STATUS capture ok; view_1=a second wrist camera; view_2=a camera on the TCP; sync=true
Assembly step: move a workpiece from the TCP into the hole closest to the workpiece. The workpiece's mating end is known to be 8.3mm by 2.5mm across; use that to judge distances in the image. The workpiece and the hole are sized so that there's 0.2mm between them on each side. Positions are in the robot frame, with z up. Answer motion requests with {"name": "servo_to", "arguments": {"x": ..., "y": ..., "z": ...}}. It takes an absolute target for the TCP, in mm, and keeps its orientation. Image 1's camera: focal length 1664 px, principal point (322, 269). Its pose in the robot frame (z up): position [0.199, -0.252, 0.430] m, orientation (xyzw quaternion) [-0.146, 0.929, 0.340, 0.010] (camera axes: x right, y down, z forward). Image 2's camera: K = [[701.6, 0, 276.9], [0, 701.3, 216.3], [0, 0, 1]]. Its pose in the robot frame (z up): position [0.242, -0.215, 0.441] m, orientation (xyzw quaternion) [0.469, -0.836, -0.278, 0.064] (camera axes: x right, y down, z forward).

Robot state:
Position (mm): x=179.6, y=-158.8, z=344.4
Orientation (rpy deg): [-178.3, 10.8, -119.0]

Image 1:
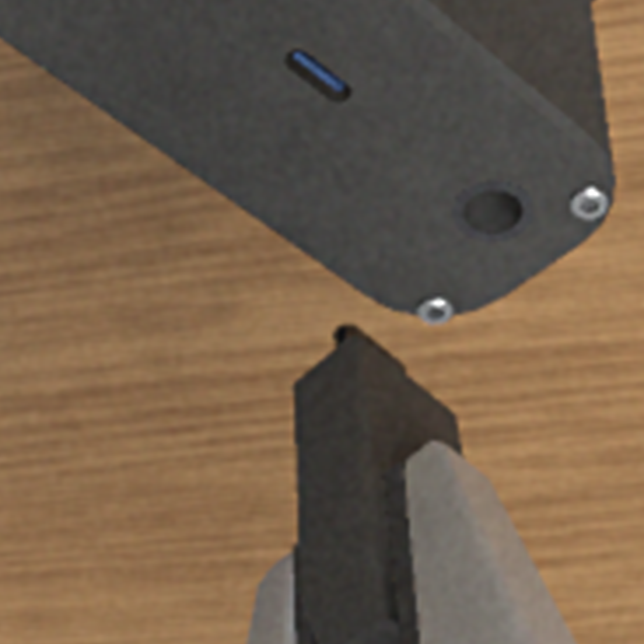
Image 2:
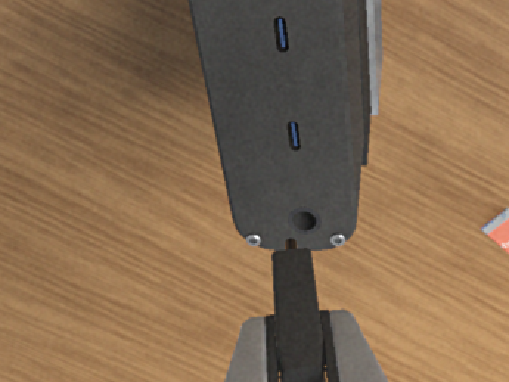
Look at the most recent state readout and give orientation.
[-178.3, 10.8, -119.0]
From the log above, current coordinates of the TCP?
x=179.6, y=-158.8, z=344.4
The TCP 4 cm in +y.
{"name": "servo_to", "arguments": {"x": 179.6, "y": -118.8, "z": 344.4}}
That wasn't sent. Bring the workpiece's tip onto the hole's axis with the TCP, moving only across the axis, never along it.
{"name": "servo_to", "arguments": {"x": 185.7, "y": -157.6, "z": 344.9}}
